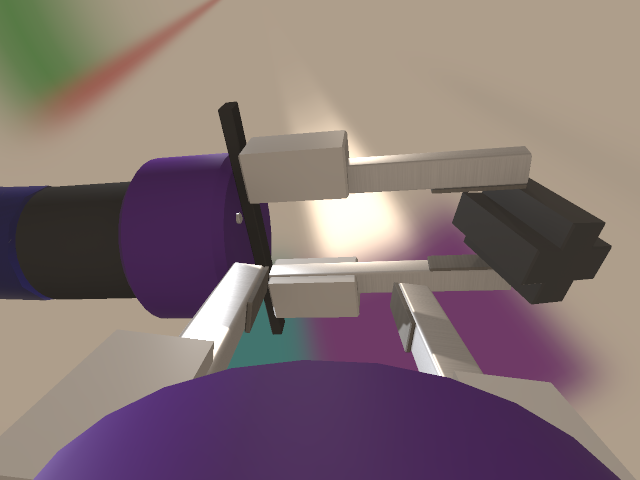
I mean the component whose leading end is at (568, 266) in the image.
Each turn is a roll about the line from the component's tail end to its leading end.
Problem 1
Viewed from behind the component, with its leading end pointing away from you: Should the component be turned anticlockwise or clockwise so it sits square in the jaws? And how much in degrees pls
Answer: clockwise, 15°
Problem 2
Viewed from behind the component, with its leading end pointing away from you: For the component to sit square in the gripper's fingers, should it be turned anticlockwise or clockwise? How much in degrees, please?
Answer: clockwise, 15°
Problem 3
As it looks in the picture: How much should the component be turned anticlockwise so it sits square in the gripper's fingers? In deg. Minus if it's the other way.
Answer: 15
